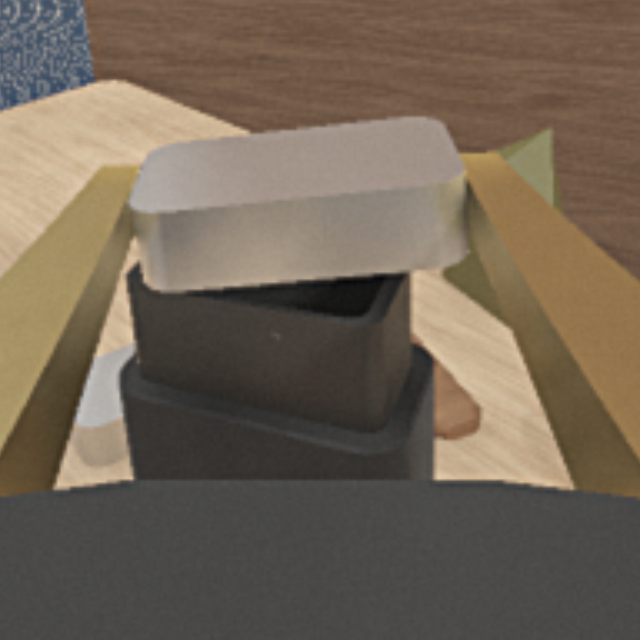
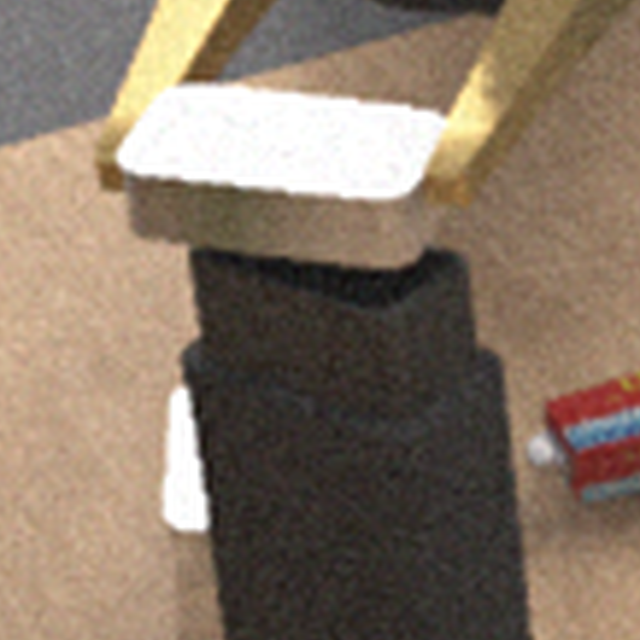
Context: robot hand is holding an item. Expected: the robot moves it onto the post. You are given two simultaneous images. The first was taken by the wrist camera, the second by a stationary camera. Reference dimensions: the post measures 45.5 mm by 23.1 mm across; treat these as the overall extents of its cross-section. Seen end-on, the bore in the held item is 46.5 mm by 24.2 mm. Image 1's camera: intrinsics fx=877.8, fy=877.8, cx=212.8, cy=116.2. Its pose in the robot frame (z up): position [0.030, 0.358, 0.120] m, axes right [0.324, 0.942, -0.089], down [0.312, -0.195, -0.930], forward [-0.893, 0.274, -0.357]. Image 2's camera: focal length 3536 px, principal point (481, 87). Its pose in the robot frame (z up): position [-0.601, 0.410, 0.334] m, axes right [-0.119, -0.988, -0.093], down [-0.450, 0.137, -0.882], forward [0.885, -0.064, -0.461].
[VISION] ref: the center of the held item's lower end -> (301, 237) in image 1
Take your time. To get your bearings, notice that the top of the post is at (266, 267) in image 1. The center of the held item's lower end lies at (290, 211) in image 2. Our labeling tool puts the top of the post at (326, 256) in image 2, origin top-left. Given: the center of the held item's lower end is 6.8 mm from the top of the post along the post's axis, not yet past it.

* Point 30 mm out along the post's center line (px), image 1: (253, 102)
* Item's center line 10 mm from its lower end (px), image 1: (294, 182)
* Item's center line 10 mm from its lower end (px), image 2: (285, 159)
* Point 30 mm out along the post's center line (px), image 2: (305, 97)
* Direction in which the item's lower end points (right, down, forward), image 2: [0.04, 0.87, 0.50]
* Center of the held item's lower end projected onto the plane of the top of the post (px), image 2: (295, 246)
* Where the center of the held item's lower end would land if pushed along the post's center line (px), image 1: (304, 273)

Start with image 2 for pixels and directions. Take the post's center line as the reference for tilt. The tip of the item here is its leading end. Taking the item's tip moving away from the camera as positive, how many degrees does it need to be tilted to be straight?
-3°

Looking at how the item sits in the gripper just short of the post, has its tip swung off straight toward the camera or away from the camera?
Its tip has swung 3° away from the camera.

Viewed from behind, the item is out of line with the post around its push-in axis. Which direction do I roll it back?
Clockwise

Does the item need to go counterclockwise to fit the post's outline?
No

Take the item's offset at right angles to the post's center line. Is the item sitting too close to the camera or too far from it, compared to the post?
Too far

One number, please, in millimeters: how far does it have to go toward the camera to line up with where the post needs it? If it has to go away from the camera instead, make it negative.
+4.7 mm
